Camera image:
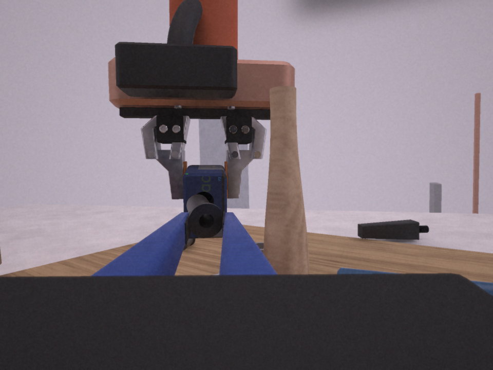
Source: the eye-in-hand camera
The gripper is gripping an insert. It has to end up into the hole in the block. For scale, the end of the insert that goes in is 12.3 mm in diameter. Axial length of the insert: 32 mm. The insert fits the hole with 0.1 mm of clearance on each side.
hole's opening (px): [203, 201]
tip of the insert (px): [197, 205]
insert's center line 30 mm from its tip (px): [205, 219]
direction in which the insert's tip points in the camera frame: [-0.27, -0.17, 0.95]
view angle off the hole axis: 14°
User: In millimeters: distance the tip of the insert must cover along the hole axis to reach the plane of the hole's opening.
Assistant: Can't tell exactly from nearly end-on: roughly 5 to 26 mm. A side view would help.
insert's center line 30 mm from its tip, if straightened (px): [195, 221]
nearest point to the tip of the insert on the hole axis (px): [203, 208]
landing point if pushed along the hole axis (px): [198, 198]
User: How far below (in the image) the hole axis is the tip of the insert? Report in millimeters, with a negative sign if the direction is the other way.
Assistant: -2.1
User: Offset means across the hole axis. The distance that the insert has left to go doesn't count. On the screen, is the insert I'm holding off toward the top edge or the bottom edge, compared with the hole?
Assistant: top
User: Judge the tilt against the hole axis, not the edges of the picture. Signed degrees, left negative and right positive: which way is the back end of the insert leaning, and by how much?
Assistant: +9°
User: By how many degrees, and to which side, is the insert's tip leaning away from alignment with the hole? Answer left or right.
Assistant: 9 degrees, left
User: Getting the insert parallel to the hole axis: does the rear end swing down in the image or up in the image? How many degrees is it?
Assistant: down, 1°
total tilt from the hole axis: 9°
